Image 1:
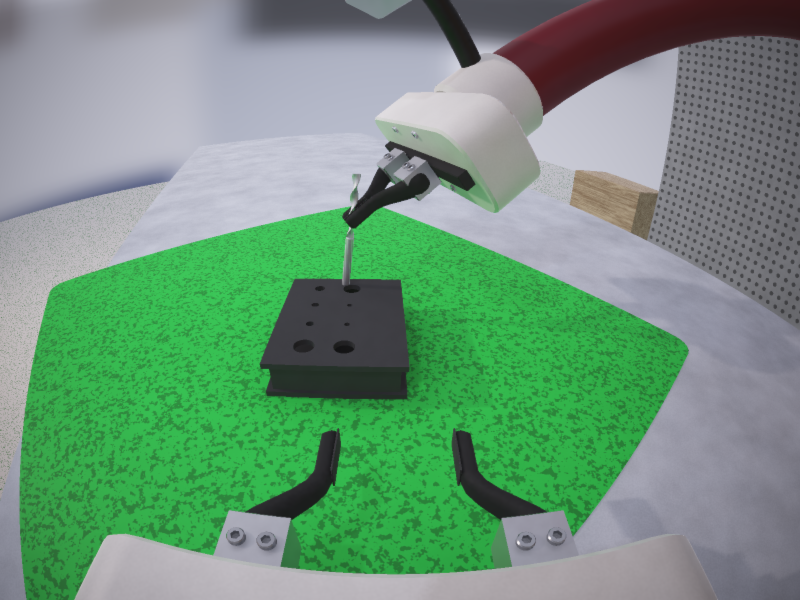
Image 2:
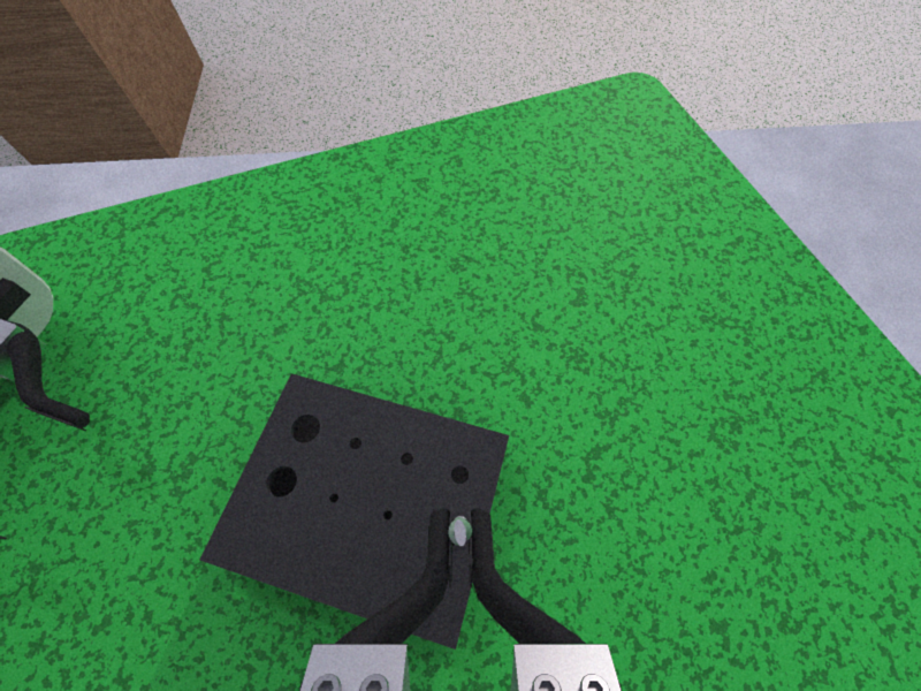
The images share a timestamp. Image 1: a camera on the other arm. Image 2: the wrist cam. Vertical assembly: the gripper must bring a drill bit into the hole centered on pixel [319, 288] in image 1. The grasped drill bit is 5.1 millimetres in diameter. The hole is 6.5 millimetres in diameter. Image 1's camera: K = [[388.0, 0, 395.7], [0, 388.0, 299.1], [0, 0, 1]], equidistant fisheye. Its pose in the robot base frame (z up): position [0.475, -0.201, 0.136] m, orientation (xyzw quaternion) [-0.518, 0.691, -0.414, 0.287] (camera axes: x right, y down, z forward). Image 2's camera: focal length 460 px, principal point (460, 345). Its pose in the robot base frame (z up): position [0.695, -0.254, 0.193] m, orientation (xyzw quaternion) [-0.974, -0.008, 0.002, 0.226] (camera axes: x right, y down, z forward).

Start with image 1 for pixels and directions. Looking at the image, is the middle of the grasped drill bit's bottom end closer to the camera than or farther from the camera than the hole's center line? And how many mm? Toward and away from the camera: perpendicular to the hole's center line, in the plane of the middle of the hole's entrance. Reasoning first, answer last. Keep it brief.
Bottom at (345, 284), hole at (319, 288)
Gap along the axis ≈ 0.4 mm
Pushed straight in, it lands at (345, 285)
Its miss has a component of 2.0 px farther from the camera
Scale that way ≈ 0.72 px/mm
Offset = 2.0 / 0.72 = 2.8 mm
Answer: 2.8 mm farther
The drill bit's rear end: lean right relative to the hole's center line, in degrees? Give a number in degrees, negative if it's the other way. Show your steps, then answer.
Bottom at (345, 284)
50 mm back along its center line: (352, 209)
If it were straight, that would be at (343, 209)
The difference has a component of 9.1 px right
At about 1.68 px/mm, that's 9.1 / 1.68 = 5.4 mm
Its rear end leans asin(5.4 / 50) = 6° that way, so its bottom points left
Answer: +6
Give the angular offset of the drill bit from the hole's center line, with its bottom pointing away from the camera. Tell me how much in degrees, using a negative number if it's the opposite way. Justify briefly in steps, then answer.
If it were straight, the drill bit would be seen about 63° from end-on
It's seen about 64° from end-on
Its rear end leans 64 - 63 = 1° farther from the camera, so its bottom points closer to the camera
Answer: -1
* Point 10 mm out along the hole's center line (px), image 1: (319, 274)
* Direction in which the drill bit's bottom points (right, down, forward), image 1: [-0.14, 0.88, 0.46]
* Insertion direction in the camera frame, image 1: [-0.03, 0.87, 0.49]
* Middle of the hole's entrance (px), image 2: (459, 474)
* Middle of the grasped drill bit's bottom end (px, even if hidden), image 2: (460, 523)
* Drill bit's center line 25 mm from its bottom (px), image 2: (460, 525)
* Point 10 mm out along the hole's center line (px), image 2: (459, 469)
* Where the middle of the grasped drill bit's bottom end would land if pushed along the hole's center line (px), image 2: (460, 523)
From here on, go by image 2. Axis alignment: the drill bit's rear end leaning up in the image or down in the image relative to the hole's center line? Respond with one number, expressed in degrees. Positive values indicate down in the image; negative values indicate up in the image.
+6
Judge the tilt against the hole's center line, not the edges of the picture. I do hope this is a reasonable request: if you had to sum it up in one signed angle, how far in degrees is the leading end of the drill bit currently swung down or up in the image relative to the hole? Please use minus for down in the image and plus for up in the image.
+6°
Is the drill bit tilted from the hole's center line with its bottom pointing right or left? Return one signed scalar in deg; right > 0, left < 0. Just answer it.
0
